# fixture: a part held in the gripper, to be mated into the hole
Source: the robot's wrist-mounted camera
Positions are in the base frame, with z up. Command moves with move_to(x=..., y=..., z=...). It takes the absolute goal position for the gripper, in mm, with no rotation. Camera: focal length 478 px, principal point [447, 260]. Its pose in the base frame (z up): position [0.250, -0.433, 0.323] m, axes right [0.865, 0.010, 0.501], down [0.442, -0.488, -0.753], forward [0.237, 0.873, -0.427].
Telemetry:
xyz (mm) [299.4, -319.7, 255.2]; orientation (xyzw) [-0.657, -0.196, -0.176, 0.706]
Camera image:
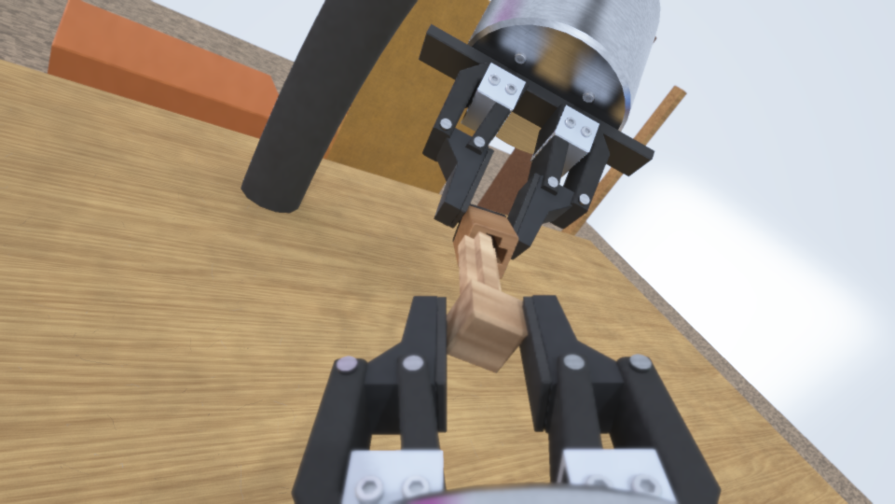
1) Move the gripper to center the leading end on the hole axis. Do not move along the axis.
move_to(x=305.1, y=-319.8, z=254.5)

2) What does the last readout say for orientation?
[-0.657, -0.196, -0.176, 0.706]
